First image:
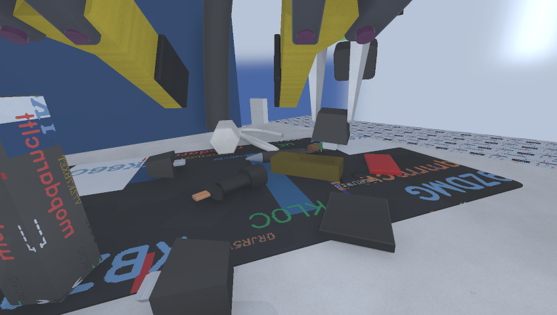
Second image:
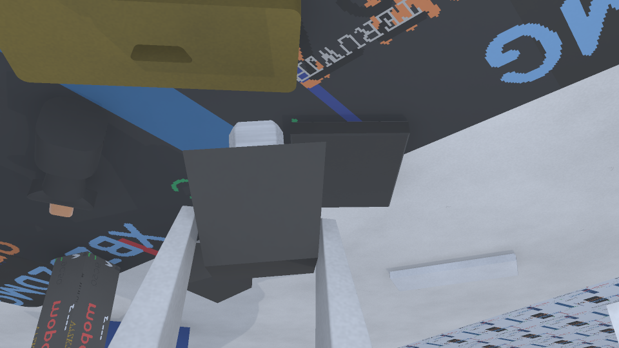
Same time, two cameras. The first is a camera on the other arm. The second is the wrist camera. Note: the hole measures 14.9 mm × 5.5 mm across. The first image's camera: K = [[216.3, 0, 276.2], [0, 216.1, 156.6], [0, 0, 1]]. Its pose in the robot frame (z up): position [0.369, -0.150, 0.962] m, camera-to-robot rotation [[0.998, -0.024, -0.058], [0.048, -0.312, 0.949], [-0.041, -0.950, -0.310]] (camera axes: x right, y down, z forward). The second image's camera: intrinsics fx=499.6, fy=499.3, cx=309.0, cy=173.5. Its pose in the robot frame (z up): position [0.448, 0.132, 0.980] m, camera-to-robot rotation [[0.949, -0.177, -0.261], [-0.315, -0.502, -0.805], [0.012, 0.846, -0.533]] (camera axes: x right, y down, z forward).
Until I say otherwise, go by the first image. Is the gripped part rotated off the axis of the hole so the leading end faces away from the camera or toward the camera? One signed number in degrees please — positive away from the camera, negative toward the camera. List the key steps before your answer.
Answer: If it were straight, the gripped part would be seen about 74° from end-on
It's seen about 63° from end-on
Its rear end leans 74 - 63 = 11° toward the camera, so its leading end points away from the camera
Final answer: 11
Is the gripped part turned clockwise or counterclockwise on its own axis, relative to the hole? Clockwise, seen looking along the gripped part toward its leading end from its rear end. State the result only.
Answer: Counterclockwise
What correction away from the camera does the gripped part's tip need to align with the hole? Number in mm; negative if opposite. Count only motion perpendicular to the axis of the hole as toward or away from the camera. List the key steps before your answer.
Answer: The first image: leading end at (329, 148), hole at (307, 158)
The second image: leading end at (255, 124), hole at (160, 53)
Let g be the gap along the axis, d the offset away from the first image's camera, and s the offset to the right in the first image
s ≈ 20.8 mm
In the first image it looks 9.4 mm out along the axis: 0.95 g + 0.32 d - 0.02 s = 9.4
In the second image it looks 10.6 mm out along the axis: 0.72 g - 0.58 d - 0.37 s = 10.6
Solving: g = 14.8 mm, d = -13.2 mm
Final answer: 13.2
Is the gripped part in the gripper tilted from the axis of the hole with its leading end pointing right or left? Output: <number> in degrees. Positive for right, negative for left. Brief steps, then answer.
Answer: Leading end at (329, 148)
30 mm back along its center line: (332, 117)
If it were straight, that would be at (330, 115)
The difference has a component of 1.6 px right
At about 1.19 px/mm, that's 1.6 / 1.19 = 1.3 mm
Its rear end leans asin(1.3 / 30) = 2° that way, so its leading end points left
Final answer: -2
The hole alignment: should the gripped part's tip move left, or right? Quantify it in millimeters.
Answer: Left, 20.8 mm
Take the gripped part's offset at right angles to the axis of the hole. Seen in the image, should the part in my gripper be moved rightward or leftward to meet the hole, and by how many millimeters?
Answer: Leftward, 20.8 mm
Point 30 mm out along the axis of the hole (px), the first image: (307, 129)
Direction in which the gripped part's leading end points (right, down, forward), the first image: [0.03, 0.87, 0.49]
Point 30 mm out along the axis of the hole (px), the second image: (139, 155)
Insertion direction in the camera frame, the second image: [-0.01, -0.85, 0.53]
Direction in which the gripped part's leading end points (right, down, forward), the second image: [-0.09, -0.92, 0.37]
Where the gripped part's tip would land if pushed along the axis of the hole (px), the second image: (257, 79)
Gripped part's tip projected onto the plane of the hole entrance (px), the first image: (329, 163)
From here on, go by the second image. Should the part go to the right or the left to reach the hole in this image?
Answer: The left
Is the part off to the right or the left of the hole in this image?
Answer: The right
